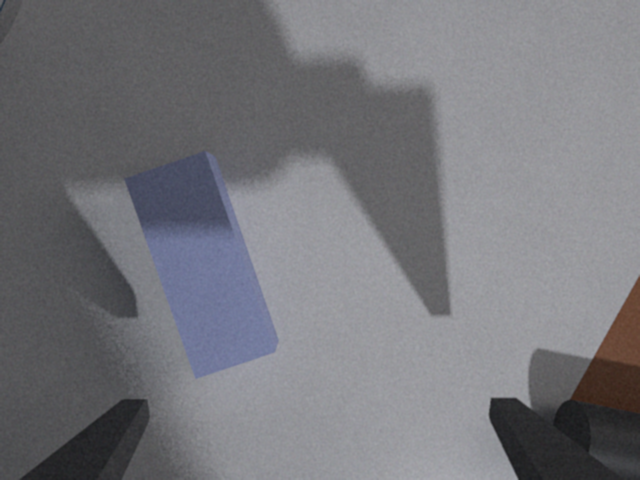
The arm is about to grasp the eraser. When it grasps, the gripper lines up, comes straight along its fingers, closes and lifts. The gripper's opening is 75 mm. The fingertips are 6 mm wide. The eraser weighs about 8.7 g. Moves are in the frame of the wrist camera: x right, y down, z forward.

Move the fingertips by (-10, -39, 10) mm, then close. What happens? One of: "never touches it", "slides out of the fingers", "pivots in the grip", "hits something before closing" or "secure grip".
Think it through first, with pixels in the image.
Open fingertips: (123, 232) and (434, 231)
Their height above the table: 7 mm
Way in: clear.
The fingers overlap it by 5 mm from their tips.
Width at the pads: 20 mm
Once gripped, the pads press on it head-on.
Weight: about 8.7 g
Center of mass: (205, 264)
The pads can hold that.
Answer: secure grip
